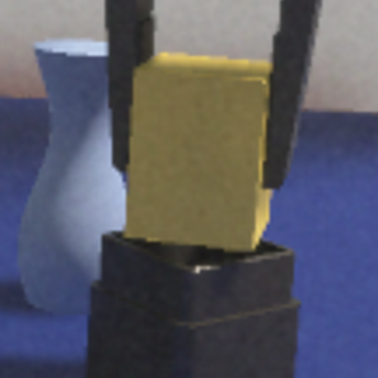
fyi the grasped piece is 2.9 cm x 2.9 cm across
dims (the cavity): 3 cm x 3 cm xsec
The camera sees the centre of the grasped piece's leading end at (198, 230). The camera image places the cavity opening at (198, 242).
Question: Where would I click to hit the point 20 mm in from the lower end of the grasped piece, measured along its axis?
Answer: (204, 145)

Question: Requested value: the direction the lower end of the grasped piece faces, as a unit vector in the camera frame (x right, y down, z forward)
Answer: [-0.06, 0.99, 0.13]

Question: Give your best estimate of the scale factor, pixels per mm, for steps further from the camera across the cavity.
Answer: 1.1

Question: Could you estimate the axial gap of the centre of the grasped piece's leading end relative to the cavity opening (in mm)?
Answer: 3

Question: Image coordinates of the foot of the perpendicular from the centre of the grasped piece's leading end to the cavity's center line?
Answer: (199, 229)

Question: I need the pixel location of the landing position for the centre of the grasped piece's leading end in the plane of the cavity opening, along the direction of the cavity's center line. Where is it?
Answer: (197, 243)

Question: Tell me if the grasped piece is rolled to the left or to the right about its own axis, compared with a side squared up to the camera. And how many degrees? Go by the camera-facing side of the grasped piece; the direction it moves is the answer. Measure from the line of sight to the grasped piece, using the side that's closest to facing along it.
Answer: 9° left

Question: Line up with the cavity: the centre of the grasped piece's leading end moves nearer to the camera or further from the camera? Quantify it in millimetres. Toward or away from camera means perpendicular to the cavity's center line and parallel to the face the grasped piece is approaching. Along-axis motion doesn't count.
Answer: Unclear from this view: probably between 5 mm nearer and 8 mm further. A closer look or another angle would help.

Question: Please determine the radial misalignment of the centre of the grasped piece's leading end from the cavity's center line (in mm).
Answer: 1
